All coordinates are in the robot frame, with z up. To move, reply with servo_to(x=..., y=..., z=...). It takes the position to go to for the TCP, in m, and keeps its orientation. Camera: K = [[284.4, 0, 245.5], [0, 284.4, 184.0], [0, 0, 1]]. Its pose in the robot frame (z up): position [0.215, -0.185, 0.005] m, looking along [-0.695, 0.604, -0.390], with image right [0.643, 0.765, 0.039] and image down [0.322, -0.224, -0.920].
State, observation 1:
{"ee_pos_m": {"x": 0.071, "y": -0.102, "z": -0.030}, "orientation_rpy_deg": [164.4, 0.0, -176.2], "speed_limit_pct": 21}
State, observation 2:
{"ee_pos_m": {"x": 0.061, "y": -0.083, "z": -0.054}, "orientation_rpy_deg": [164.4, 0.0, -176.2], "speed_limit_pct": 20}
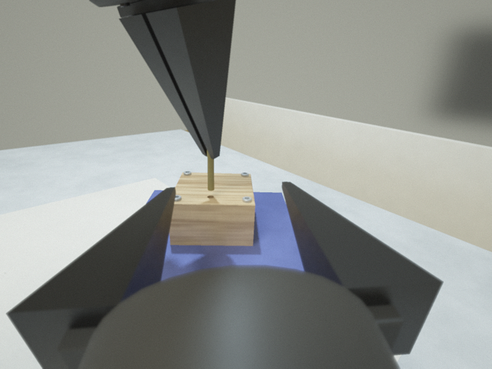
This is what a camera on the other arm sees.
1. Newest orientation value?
[164.4, 0.0, -176.2]
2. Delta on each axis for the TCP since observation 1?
{"x": -0.010, "y": 0.019, "z": -0.024}
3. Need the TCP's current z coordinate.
-0.054 m
